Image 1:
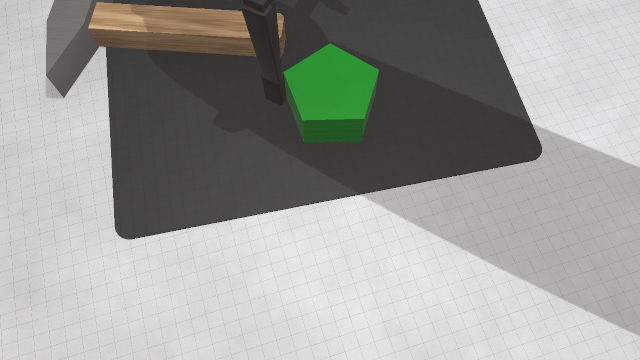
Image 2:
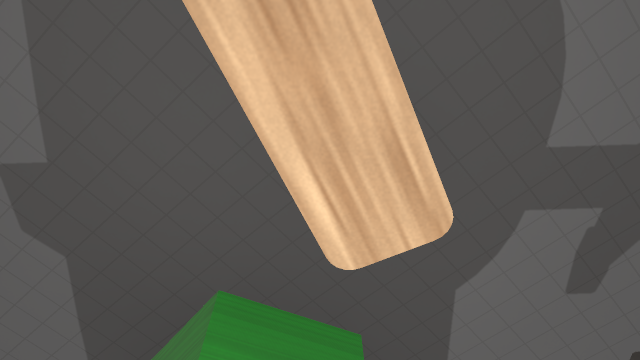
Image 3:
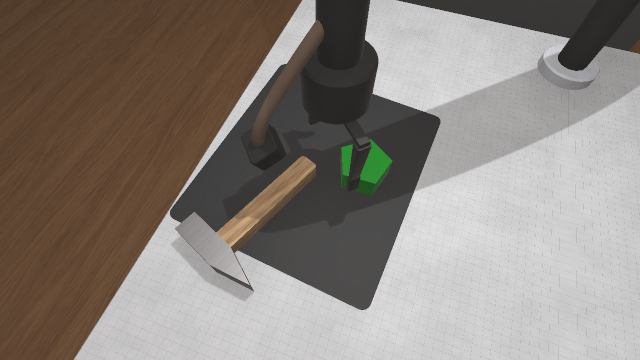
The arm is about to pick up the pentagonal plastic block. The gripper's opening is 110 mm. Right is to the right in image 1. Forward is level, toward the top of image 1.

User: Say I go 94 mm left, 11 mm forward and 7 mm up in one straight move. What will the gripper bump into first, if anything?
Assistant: Nothing
